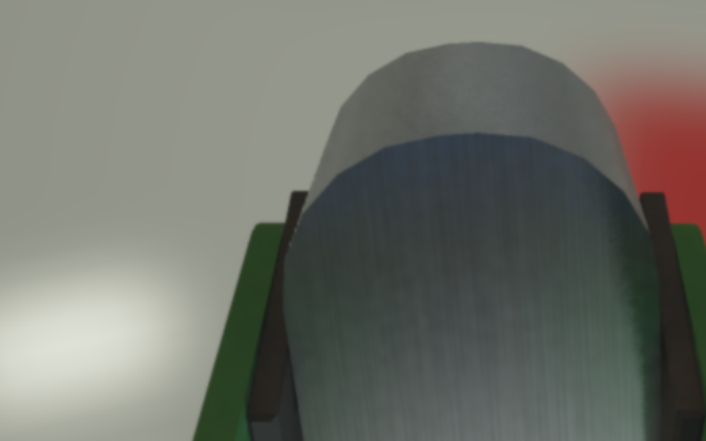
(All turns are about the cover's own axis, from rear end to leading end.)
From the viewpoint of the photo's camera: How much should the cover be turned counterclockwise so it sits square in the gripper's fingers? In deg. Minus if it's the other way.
-4
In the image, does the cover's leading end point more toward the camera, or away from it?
away
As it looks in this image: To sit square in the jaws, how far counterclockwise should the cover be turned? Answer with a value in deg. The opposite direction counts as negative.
-4
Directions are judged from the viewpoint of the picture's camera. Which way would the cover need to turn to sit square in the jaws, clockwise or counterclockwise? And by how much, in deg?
clockwise, 4°
